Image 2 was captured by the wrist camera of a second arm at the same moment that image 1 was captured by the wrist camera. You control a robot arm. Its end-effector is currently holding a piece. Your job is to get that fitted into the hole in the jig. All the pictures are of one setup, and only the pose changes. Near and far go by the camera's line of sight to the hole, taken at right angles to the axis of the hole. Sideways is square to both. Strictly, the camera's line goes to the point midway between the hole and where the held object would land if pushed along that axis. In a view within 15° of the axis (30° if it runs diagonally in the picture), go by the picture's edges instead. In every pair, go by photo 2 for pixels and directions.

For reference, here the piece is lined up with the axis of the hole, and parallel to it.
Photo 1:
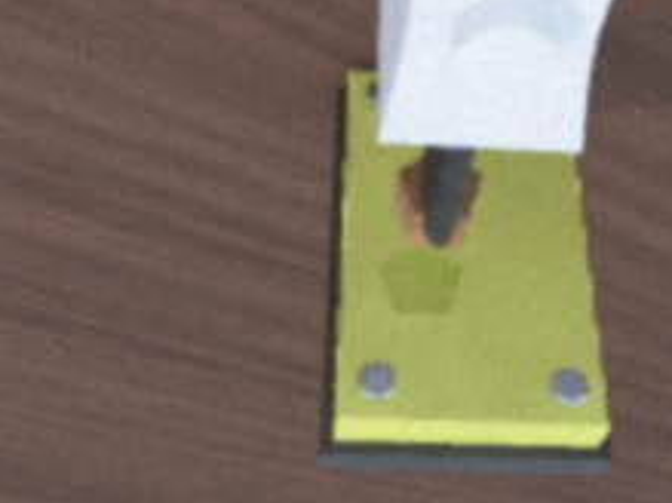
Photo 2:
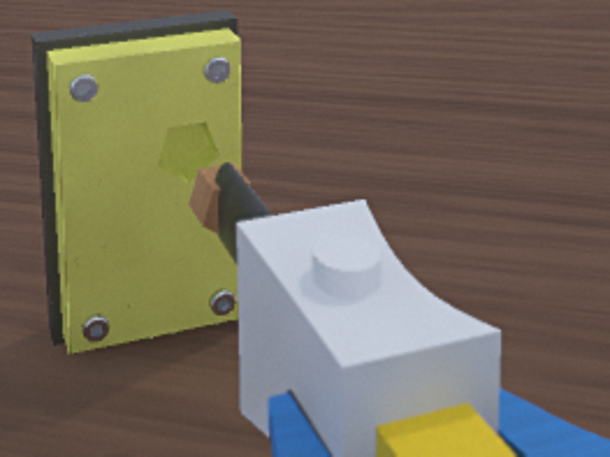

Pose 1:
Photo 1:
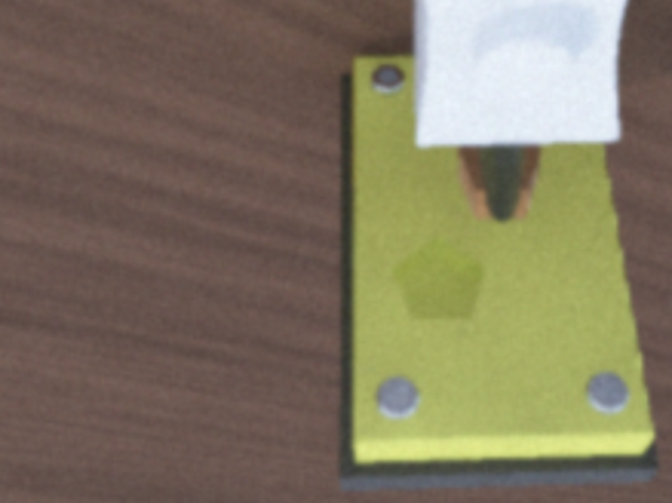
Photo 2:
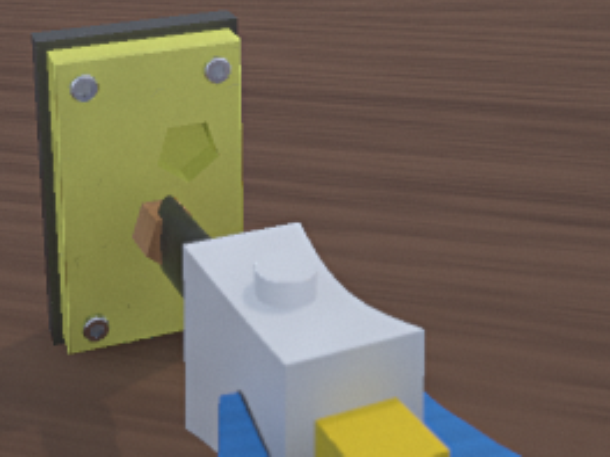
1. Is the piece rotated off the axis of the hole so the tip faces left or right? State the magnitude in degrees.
6° left
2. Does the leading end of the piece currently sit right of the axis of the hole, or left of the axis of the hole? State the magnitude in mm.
13 mm left
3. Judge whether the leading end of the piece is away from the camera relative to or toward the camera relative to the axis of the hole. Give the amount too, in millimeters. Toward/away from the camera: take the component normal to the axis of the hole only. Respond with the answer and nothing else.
5 mm away
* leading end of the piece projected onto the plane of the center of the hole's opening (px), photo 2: (149, 207)

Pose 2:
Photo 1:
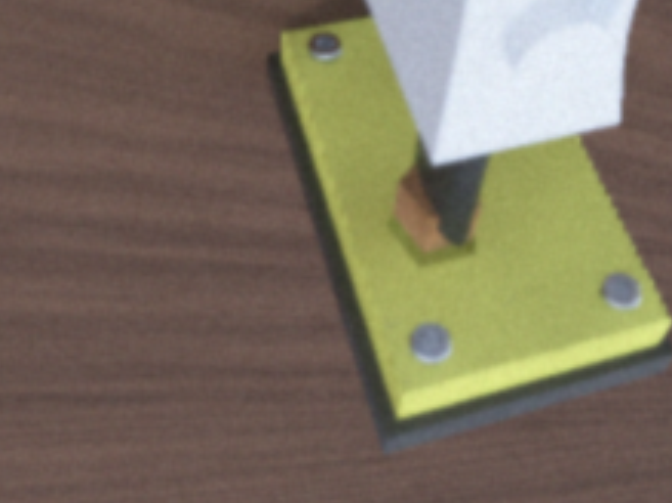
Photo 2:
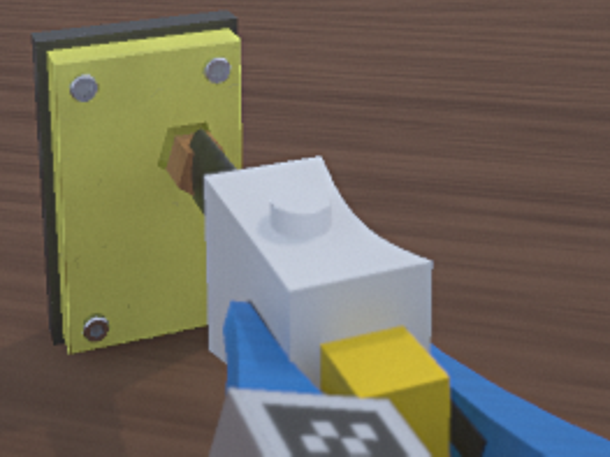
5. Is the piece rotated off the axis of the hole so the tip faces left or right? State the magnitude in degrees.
0°
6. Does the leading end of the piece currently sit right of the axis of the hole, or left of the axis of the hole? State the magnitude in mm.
0 mm
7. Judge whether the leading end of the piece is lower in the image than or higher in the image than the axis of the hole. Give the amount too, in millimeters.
0 mm
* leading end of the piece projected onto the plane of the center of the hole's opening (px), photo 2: (188, 150)

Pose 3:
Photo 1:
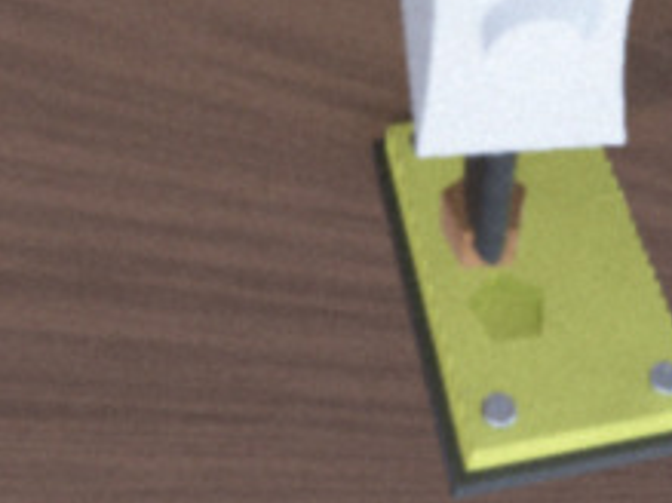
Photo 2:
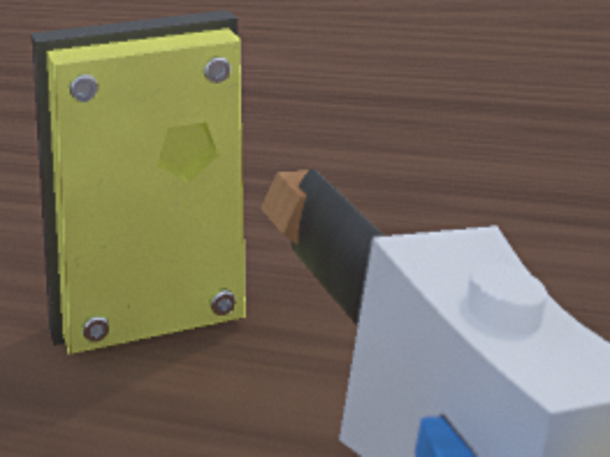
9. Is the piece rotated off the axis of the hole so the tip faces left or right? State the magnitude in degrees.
4° left
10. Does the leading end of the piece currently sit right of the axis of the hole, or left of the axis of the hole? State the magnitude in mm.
9 mm right
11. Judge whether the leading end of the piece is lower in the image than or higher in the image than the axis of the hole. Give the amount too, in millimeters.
4 mm higher
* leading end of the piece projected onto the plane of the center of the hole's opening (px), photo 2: (230, 128)

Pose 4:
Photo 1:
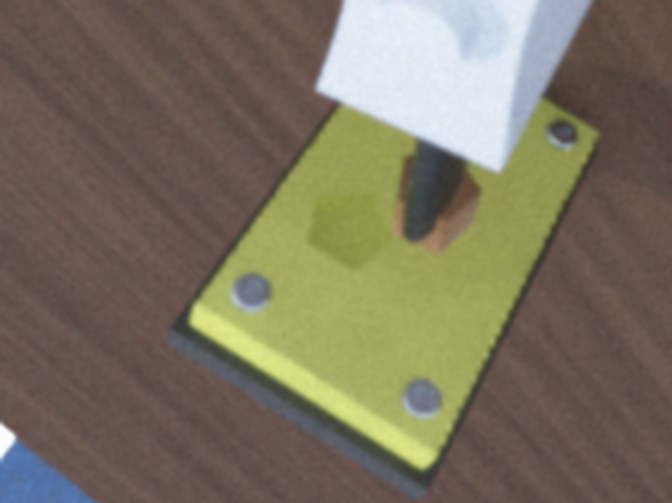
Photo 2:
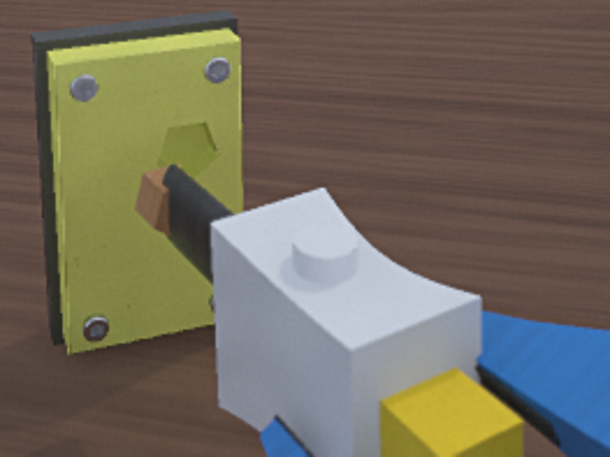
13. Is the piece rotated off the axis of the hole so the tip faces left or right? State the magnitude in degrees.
10° left
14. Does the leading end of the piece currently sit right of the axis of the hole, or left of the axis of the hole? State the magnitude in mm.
9 mm left
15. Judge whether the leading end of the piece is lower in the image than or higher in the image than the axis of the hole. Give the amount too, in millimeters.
2 mm lower
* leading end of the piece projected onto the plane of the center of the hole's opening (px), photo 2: (144, 164)

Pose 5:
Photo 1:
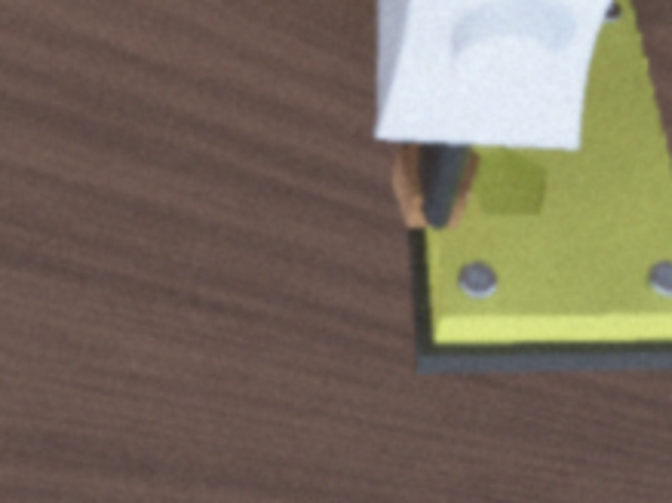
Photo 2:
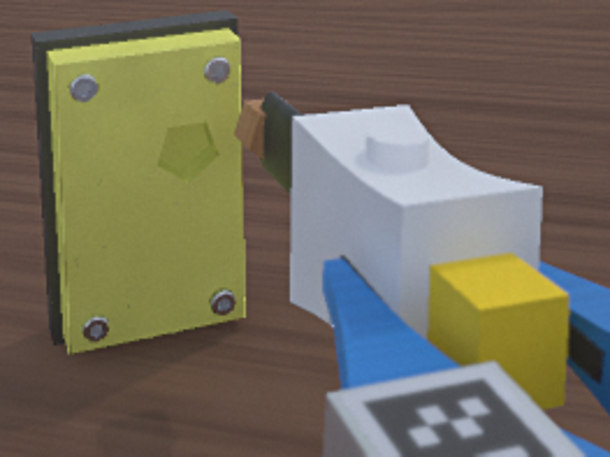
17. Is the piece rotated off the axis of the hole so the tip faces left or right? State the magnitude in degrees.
0°
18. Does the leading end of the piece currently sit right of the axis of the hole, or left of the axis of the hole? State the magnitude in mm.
13 mm right
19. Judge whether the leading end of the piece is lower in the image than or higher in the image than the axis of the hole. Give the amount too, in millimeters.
8 mm higher
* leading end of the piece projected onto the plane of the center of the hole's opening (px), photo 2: (246, 108)
